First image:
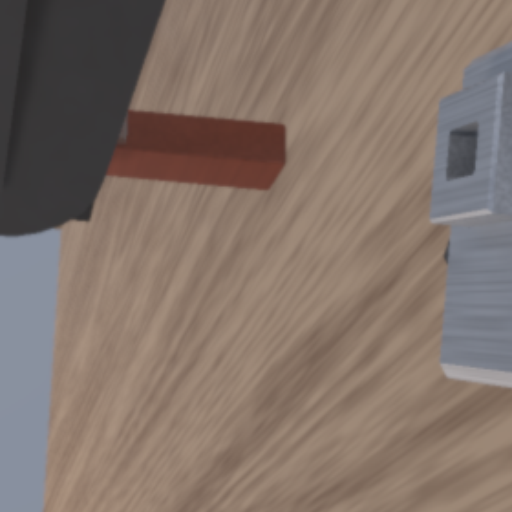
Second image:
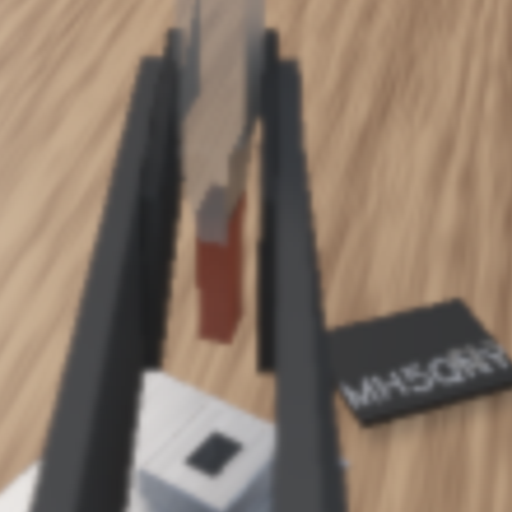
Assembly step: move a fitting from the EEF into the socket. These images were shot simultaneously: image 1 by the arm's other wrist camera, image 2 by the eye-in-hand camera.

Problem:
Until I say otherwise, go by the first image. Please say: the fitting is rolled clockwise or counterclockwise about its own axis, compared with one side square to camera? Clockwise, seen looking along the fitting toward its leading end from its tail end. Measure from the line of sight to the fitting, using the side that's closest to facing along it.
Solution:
counterclockwise
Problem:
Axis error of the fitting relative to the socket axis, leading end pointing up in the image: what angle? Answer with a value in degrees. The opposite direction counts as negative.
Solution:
0
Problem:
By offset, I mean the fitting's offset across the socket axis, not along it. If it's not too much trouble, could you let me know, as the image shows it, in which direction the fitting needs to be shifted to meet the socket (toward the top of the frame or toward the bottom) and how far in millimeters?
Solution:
Toward the top of the frame, 2 mm
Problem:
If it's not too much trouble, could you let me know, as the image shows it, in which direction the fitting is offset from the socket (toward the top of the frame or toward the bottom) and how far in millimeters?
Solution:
Toward the bottom of the frame, 2 mm
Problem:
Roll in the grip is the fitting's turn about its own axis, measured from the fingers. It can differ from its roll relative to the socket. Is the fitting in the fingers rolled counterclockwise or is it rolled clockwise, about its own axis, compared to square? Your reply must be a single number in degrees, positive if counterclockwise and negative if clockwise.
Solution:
-13
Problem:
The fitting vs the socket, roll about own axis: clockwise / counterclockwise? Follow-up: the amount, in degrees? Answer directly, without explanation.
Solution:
counterclockwise, 19 deg
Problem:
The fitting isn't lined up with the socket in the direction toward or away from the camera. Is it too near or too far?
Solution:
Too far
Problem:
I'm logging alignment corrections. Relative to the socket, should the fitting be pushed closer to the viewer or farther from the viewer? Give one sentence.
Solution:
It should be pushed closer to the viewer.
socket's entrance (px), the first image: (461, 151)
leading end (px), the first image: (277, 157)
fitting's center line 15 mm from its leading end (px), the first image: (134, 144)
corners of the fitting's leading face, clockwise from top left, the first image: (286, 122), (286, 164), (268, 191), (269, 152)
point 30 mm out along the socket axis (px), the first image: (165, 124)
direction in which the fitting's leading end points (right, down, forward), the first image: [1.00, 0.09, -0.03]
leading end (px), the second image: (221, 326)
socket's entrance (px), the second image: (214, 454)
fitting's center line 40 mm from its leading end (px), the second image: (221, 57)
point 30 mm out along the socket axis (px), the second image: (213, 268)
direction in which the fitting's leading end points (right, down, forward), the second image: [0.00, 0.91, 0.40]
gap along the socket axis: 17 mm
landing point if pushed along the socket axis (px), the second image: (221, 430)
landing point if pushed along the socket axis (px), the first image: (444, 173)
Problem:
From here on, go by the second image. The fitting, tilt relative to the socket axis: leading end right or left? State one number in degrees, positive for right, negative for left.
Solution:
0
